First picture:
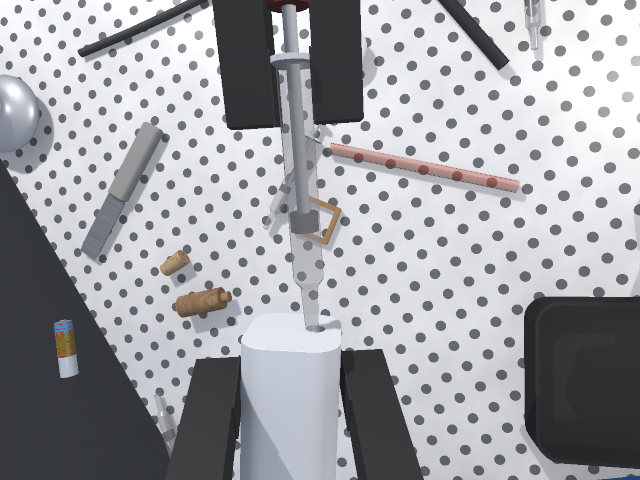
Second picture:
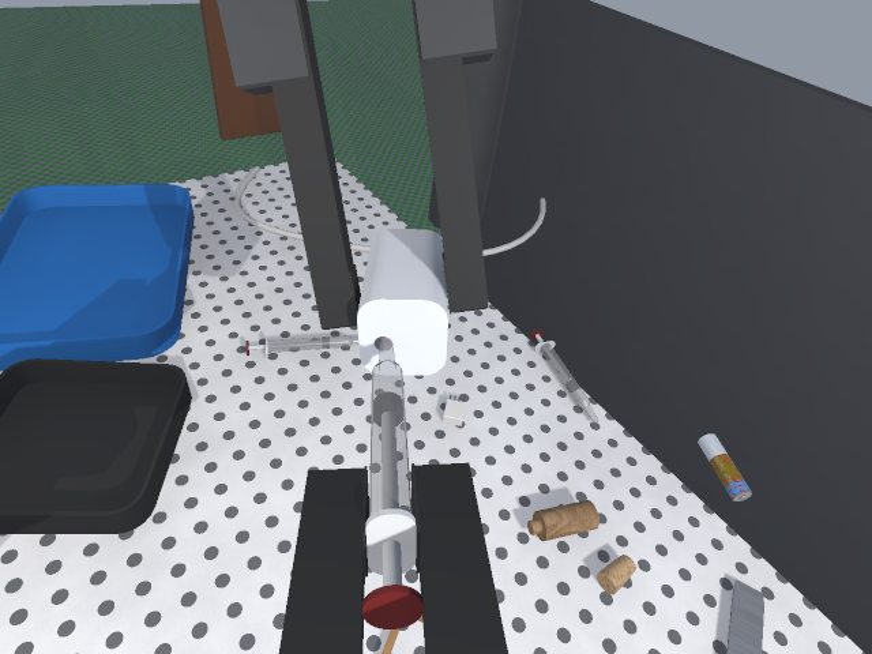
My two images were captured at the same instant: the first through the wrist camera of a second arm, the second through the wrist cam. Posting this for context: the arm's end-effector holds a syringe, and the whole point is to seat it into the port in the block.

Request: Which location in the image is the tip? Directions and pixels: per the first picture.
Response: (312, 327)
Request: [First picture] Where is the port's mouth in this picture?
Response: (315, 328)
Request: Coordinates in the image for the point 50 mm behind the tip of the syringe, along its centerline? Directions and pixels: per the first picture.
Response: (301, 181)
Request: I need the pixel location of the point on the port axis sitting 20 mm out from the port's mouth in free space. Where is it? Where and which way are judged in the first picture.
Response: (317, 271)
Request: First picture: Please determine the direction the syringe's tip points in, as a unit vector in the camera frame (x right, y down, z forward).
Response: [0.06, 0.96, 0.26]
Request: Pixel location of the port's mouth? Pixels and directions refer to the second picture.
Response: (383, 343)
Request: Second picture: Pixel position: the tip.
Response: (386, 344)
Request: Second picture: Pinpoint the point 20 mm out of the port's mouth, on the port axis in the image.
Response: (379, 382)
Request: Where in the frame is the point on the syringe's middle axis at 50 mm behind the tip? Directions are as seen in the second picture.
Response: (388, 439)
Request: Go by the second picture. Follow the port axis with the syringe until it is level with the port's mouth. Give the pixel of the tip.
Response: (386, 344)
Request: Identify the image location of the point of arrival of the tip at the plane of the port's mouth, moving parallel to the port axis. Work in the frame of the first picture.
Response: (312, 328)
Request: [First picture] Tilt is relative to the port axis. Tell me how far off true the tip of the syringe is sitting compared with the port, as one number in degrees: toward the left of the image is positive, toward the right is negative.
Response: -5.4°
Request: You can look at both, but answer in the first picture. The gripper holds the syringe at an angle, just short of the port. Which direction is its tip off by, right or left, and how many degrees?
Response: Right, 5.4 degrees
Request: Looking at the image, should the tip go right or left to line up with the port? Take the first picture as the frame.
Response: Right
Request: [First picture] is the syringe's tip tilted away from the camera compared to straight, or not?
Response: yes
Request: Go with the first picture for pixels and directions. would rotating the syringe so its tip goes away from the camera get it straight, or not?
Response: no
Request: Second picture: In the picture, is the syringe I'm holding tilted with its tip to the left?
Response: Yes
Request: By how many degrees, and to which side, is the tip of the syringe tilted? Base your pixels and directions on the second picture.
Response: 3.9° to the left
